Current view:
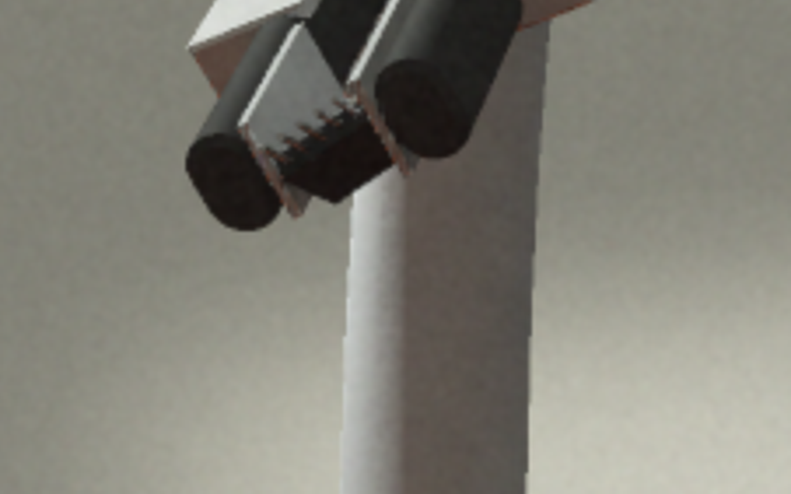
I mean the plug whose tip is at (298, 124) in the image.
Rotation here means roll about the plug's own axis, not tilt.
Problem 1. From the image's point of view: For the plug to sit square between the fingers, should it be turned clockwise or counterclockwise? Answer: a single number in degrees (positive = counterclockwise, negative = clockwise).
-14
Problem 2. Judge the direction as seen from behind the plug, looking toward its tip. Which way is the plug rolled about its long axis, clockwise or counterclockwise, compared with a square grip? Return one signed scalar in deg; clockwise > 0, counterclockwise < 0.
14
